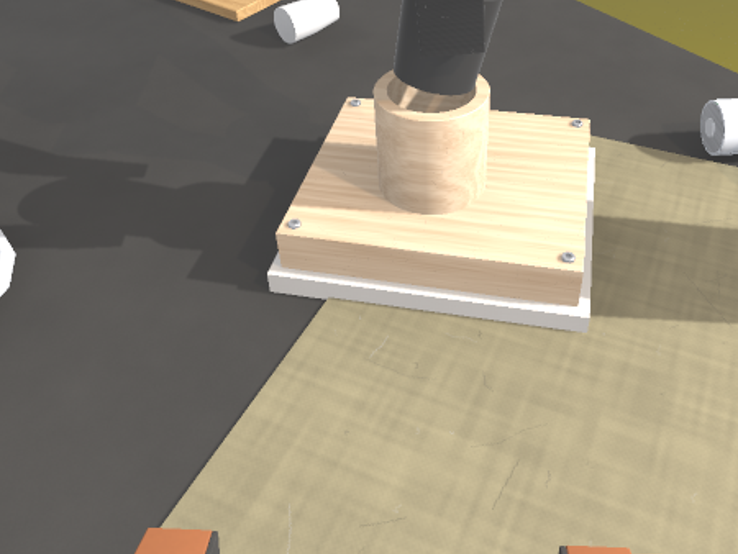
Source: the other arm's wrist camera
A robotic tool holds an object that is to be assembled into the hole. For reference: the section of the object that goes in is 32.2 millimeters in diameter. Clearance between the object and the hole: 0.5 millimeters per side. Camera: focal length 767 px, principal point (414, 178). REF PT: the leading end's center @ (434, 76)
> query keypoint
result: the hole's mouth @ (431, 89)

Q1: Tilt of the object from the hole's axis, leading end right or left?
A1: left
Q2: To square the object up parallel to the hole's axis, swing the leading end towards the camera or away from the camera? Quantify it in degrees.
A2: away, 6°
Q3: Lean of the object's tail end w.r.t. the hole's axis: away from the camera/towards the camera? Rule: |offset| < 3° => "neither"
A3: away
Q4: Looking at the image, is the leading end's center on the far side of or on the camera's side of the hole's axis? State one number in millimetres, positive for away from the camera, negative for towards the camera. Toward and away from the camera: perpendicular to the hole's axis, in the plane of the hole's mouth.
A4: -2
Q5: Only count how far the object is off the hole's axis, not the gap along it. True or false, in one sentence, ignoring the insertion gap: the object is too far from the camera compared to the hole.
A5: False, it is not too far from the camera.
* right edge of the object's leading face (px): (474, 84)
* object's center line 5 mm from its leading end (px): (436, 63)
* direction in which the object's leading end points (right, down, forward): [-0.19, 0.84, 0.51]
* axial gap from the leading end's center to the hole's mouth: 6 mm
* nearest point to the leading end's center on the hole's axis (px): (431, 73)
